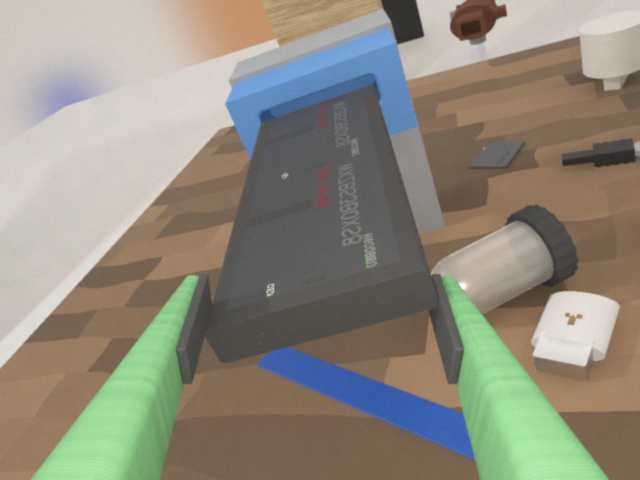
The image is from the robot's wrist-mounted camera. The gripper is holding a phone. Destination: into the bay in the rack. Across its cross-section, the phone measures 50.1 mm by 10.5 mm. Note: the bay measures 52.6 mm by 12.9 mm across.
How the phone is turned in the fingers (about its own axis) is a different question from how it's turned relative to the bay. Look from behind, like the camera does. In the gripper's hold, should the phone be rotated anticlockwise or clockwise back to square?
It should be rotated clockwise by 19.4 degrees.
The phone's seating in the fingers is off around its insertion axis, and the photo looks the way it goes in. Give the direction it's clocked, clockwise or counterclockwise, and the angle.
counterclockwise, 19.4°
